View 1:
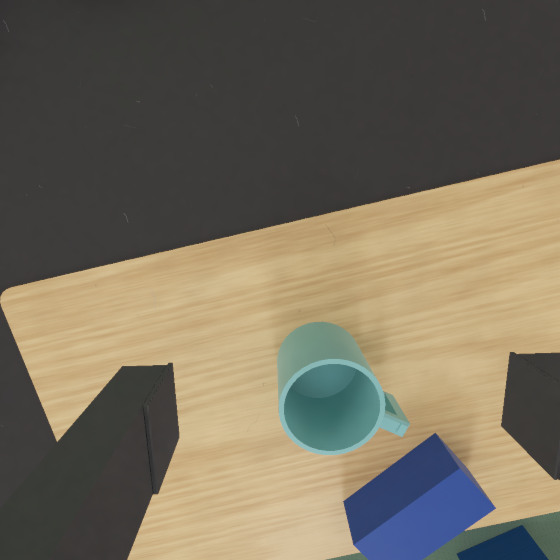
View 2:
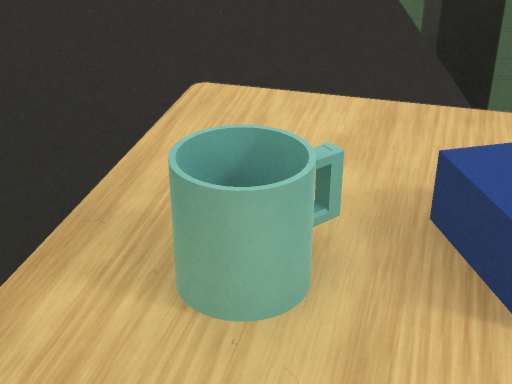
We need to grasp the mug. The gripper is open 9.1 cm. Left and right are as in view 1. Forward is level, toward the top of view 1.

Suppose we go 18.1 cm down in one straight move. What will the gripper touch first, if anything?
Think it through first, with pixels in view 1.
Path of the gripper's tip: (341, 394) to (297, 268)
Height above the table: 21.4 cm to 3.3 cm
Nothing is in the way.
Answer: Nothing
